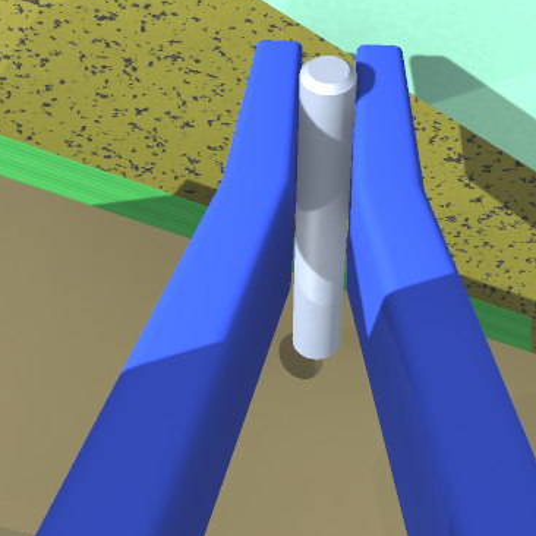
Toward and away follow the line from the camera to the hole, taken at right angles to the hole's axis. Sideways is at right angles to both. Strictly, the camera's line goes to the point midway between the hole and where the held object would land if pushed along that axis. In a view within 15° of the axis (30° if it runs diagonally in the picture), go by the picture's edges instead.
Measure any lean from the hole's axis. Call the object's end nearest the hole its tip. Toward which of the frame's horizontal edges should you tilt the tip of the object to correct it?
Toward the top edge
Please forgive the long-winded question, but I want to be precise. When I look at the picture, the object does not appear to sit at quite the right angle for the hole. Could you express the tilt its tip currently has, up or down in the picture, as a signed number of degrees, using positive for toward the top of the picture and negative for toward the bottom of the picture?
-26°
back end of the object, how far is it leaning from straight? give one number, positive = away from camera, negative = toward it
-11°
